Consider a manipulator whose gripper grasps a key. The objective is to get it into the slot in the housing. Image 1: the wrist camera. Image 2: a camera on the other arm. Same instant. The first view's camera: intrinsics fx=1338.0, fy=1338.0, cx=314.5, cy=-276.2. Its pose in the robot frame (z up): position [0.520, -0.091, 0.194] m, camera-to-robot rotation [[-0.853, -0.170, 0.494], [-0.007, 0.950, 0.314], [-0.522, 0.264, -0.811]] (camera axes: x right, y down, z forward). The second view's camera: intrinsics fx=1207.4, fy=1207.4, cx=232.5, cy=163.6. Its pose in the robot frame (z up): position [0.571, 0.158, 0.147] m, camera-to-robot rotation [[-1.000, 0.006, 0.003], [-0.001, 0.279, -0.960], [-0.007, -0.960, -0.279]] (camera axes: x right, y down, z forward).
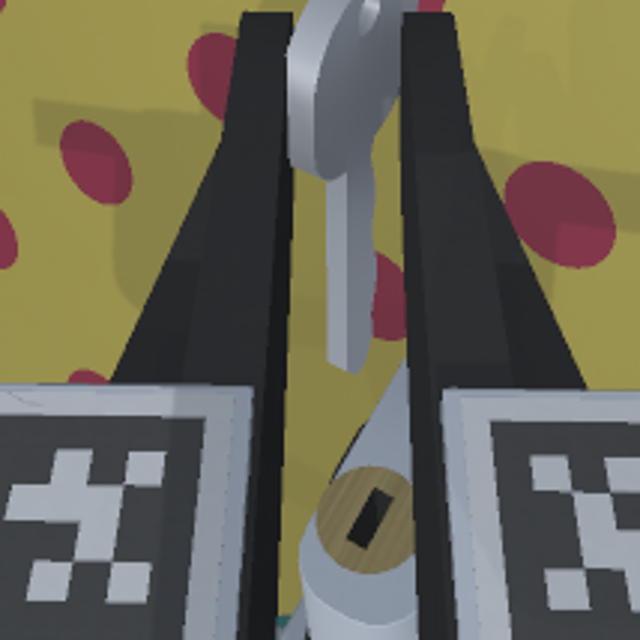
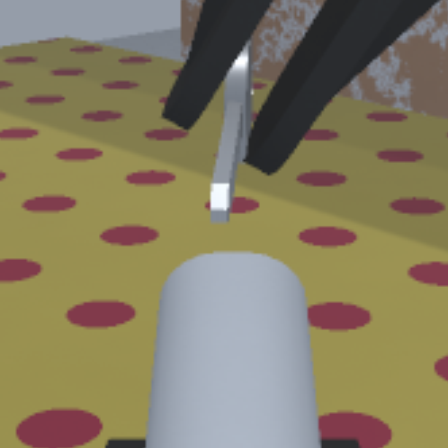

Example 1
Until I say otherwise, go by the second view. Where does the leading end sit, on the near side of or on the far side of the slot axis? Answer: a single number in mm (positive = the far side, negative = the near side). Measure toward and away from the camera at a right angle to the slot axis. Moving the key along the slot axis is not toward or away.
0.0
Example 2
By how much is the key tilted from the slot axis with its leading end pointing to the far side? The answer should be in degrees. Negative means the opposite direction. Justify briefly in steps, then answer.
Leading end at [218, 216]
30 mm back along its center line: [234, 123]
If it were straight, that would be at [220, 116]
The difference has a component of 6.8 px to the far side
At about 6.15 px/mm, that's 6.8 / 6.15 = 1.1 mm
Its rear end leans asin(1.1 / 30) = 2° that way, so its leading end points to the near side
Answer: -2
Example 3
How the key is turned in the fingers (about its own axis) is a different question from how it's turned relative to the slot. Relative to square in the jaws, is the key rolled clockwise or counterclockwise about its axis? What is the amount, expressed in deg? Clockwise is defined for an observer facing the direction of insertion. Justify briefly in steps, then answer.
Across its leading end, its midline runs from [209, 215] to [227, 216]
Square in the fingers, that would run from [210, 212] to [226, 220]
So it's rolled about 29° clockwise
Answer: clockwise, 29°
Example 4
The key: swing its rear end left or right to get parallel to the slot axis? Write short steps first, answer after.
Leading end at [218, 216]
30 mm back along its center line: [234, 123]
If it were straight, that would be at [220, 116]
The difference has a component of 14.2 px right
At about 6.77 px/mm, that's 14.2 / 6.77 = 2.1 mm
Its rear end leans asin(2.1 / 30) = 4° that way, so its leading end points left
Answer: left
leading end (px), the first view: [352, 363]
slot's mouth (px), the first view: [370, 518]
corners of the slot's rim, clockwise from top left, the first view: [373, 487], [394, 497], [366, 550], [345, 539]
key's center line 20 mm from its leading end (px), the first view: [352, 223]
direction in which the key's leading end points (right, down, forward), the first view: [0.01, 0.89, 0.46]
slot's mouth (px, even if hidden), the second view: [216, 335]
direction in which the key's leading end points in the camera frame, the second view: [-0.07, 0.42, -0.91]
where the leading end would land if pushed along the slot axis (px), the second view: [215, 335]
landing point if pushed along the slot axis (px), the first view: [370, 518]
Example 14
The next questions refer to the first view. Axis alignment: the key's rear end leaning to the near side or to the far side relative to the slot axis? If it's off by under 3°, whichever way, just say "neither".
neither
